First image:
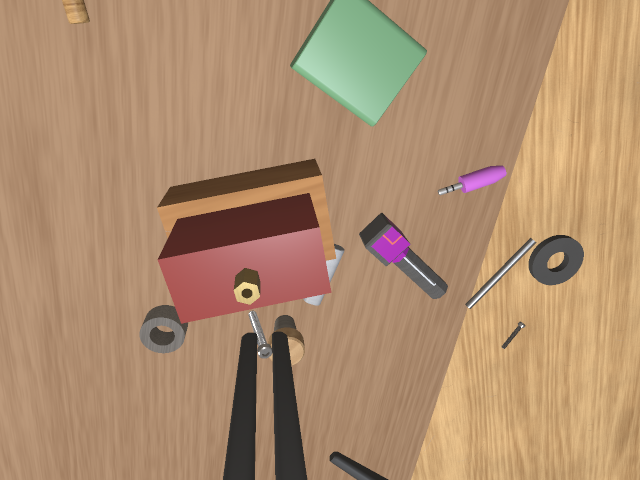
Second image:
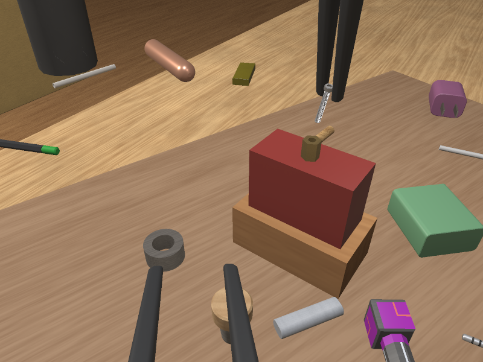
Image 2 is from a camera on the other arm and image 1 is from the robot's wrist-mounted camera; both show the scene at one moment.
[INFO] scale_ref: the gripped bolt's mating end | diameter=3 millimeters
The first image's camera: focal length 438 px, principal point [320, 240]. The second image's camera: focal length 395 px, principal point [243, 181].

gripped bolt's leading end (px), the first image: [252, 313]
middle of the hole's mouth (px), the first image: [247, 293]
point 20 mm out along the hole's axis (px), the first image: [244, 323]
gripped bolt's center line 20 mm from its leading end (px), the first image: [264, 349]
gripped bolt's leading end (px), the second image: [317, 121]
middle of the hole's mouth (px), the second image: [312, 139]
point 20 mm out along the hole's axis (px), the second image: [316, 106]
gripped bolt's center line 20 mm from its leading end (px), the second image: [328, 89]
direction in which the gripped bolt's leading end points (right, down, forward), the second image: [-0.13, 0.67, 0.73]
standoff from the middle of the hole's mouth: 12.7 mm
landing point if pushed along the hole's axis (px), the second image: [314, 142]
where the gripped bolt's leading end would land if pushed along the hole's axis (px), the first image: [253, 295]
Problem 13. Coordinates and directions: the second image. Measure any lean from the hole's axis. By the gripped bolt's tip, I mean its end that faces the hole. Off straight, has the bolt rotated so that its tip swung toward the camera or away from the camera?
Away from the camera
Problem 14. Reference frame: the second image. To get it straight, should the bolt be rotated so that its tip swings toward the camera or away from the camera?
Toward the camera
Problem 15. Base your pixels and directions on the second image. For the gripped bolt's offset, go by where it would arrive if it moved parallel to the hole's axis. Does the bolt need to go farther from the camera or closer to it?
Farther from the camera, by 2.1 mm.
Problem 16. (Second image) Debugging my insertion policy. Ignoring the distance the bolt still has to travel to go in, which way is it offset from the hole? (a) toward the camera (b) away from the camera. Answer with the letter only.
a
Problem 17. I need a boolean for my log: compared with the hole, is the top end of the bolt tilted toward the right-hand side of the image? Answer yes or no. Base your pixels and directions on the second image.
yes
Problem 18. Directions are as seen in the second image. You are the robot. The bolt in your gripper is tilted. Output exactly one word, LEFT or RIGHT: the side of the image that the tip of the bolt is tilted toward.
LEFT
